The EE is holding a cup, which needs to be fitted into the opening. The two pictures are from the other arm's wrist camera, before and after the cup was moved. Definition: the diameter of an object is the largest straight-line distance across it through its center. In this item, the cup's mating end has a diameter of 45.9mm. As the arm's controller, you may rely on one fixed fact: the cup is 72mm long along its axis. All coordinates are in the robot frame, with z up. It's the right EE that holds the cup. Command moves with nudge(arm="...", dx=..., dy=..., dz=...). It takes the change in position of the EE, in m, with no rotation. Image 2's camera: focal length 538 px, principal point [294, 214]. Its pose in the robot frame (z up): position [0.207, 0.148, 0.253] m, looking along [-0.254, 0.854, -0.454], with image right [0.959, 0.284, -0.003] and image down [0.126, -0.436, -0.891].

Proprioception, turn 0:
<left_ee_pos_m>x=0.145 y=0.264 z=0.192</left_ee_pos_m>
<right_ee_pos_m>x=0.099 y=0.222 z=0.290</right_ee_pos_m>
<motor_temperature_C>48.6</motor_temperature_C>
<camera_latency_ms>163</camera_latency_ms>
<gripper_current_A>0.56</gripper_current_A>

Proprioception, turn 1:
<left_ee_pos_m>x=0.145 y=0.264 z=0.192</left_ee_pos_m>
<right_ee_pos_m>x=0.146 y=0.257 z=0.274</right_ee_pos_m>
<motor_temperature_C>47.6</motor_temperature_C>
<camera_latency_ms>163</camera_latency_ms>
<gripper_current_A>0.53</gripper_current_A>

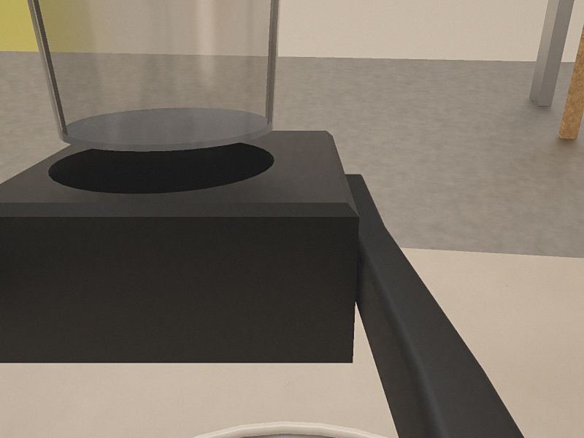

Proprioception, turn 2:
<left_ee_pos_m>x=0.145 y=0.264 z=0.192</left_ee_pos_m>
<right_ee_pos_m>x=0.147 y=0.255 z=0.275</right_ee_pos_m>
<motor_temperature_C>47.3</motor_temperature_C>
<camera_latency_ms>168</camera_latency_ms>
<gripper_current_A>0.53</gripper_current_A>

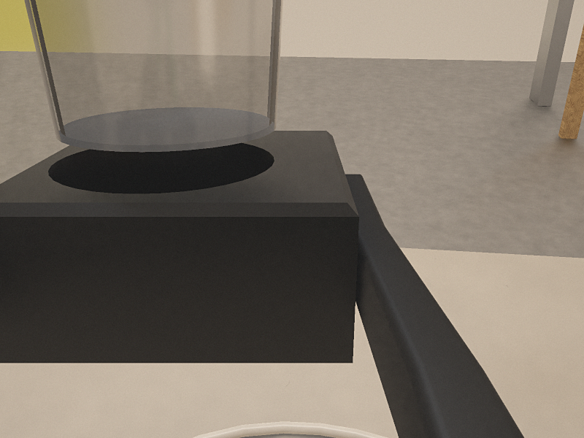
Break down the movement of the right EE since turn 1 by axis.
x=0.001 y=-0.002 z=0.001
